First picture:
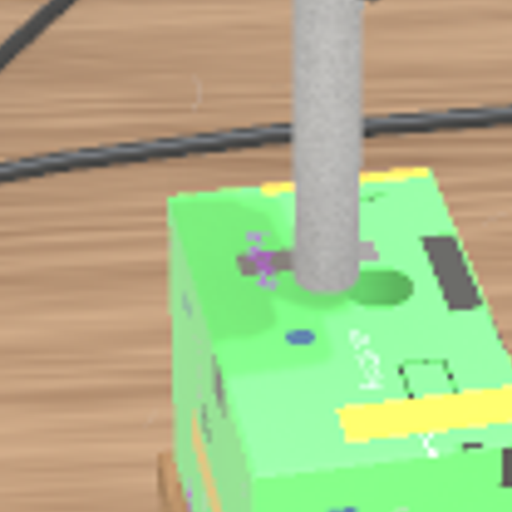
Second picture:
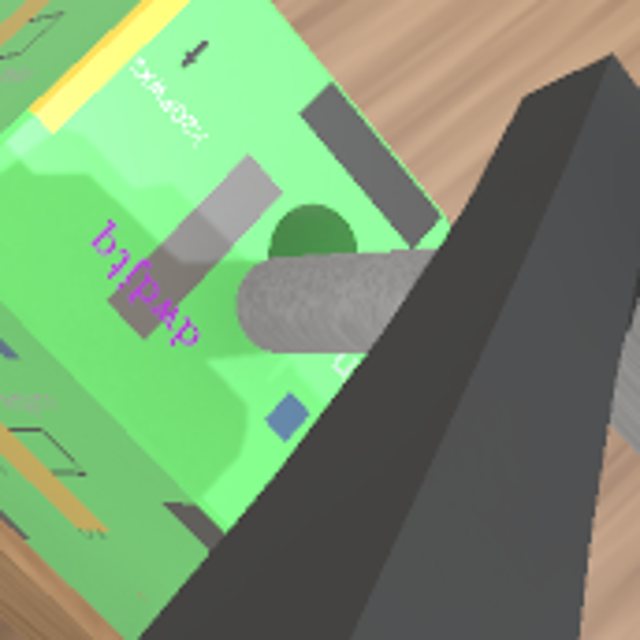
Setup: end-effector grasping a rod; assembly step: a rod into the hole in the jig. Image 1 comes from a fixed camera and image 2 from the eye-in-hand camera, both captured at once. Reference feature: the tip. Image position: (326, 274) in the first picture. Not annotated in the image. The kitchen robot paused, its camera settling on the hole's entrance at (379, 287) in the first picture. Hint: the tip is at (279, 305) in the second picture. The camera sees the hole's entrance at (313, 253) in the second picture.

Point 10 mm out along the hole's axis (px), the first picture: (380, 221)
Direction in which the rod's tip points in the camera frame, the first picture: [0.01, 0.80, 0.60]
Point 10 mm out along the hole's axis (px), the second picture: (378, 249)
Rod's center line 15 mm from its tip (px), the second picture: (379, 301)
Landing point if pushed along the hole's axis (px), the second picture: (262, 305)
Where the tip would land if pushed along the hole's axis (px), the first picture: (326, 292)
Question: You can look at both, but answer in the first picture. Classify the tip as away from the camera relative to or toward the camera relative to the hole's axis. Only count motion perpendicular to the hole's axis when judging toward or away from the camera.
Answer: Toward
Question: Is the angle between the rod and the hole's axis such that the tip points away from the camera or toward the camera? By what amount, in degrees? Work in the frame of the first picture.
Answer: 0°
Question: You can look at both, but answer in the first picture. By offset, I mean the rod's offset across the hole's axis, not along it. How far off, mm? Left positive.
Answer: 6.5 mm
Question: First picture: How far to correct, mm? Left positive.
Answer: -6.5 mm
